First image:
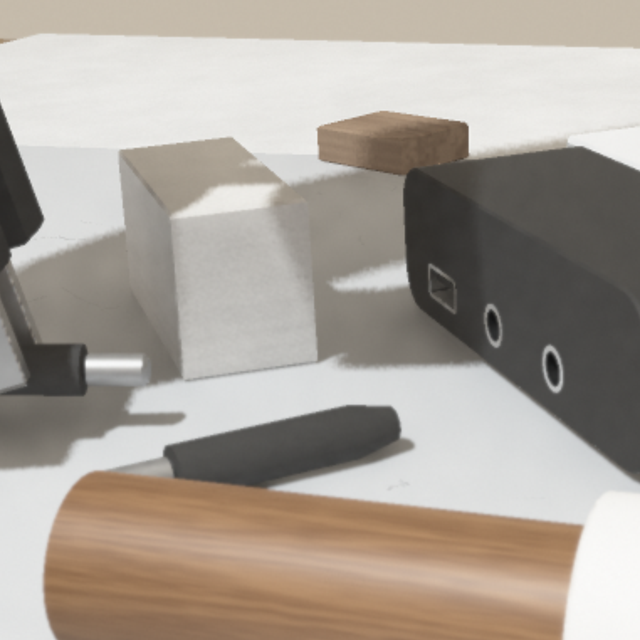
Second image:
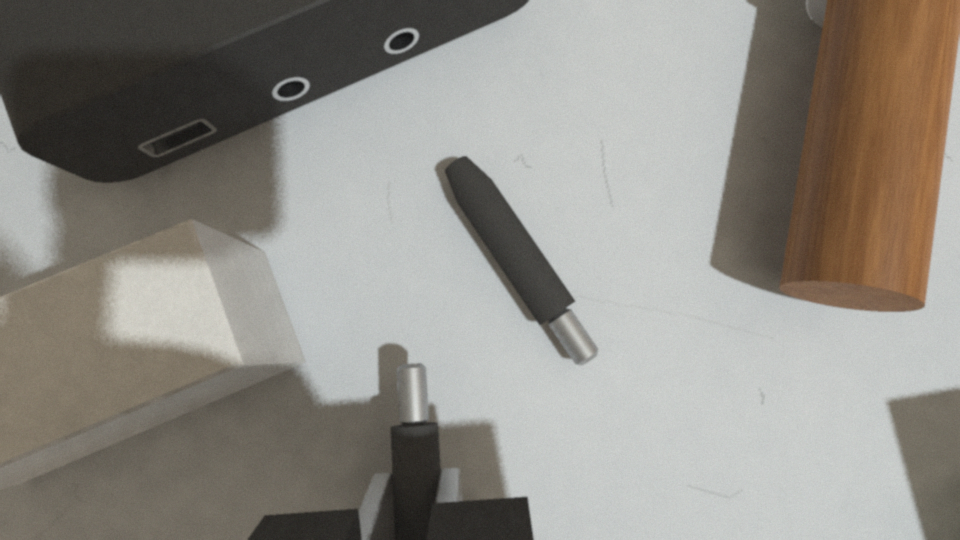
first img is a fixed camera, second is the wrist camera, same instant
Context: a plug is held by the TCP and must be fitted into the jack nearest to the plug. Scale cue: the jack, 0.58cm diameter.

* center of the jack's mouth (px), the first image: (493, 325)
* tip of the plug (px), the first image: (149, 370)
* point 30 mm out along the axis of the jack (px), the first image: (327, 350)
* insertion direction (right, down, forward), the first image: [0.97, -0.14, 0.21]
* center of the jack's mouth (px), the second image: (291, 89)
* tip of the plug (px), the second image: (411, 363)
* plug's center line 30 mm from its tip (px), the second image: (420, 536)
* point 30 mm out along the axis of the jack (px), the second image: (348, 219)
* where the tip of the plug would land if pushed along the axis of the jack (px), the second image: (289, 85)
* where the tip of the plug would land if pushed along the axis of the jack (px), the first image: (493, 317)
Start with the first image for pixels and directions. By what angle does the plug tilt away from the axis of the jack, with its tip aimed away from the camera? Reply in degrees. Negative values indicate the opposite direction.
-19
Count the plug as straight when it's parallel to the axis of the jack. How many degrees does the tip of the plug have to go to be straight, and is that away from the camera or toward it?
19°, away from the camera
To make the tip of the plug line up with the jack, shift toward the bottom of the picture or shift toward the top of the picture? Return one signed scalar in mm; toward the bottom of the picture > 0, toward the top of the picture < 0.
1.3
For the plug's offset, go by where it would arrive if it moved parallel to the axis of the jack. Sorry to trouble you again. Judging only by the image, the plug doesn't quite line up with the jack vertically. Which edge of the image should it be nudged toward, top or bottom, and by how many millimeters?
Bottom, 1.3 mm
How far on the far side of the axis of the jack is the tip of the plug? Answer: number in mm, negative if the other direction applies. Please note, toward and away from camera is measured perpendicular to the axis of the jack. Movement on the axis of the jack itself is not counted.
-0.6
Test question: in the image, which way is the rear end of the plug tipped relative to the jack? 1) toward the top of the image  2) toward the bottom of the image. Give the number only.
1
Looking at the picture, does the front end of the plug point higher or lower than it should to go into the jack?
lower
